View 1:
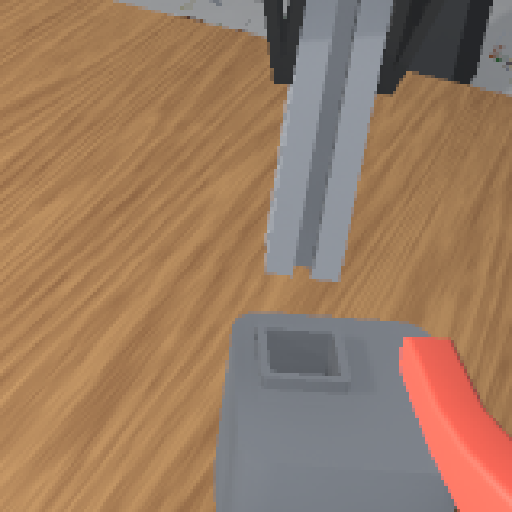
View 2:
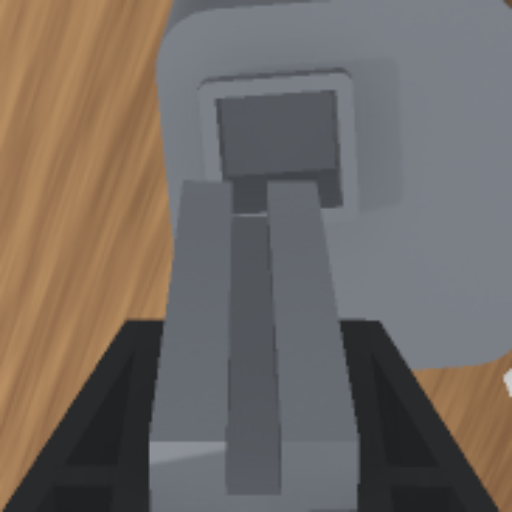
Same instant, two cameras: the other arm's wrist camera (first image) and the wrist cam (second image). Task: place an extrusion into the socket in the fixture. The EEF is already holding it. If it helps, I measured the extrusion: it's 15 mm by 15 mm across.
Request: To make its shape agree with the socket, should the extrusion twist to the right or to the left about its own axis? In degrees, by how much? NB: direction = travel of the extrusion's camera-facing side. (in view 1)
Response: 5° right

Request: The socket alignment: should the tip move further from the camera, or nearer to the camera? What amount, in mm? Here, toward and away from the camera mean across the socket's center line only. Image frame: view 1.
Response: 4 mm further

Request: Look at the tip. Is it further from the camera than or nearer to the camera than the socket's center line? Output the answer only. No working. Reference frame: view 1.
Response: nearer

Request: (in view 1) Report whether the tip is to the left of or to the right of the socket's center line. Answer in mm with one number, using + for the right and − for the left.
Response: -4

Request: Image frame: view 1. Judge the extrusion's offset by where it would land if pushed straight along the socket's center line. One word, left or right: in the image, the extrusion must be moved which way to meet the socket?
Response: right

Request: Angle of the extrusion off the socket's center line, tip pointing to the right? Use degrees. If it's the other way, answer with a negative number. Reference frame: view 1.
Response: 0

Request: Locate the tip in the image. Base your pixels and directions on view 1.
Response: (301, 257)

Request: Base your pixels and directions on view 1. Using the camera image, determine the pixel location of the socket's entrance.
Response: (302, 351)

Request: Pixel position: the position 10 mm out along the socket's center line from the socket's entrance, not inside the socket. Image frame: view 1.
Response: (308, 315)

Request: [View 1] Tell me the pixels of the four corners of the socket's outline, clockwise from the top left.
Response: (265, 328), (333, 333), (341, 376), (270, 371)

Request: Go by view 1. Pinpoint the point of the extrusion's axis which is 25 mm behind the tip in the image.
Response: (319, 151)

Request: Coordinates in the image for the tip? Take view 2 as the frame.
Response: (249, 244)

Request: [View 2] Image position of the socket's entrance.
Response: (280, 153)

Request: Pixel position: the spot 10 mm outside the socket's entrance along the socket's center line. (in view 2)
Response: (281, 173)

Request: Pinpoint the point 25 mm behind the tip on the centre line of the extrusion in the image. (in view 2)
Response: (250, 320)

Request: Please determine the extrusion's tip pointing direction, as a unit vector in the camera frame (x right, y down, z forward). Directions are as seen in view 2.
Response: [-0.03, -0.38, 0.93]

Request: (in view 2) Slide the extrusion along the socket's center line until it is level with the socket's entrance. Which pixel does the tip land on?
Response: (249, 182)

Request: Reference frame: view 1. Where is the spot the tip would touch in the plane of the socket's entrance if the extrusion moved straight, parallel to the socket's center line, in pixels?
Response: (284, 360)

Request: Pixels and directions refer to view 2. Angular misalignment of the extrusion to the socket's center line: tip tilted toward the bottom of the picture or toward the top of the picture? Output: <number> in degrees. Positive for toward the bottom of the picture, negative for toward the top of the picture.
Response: 0
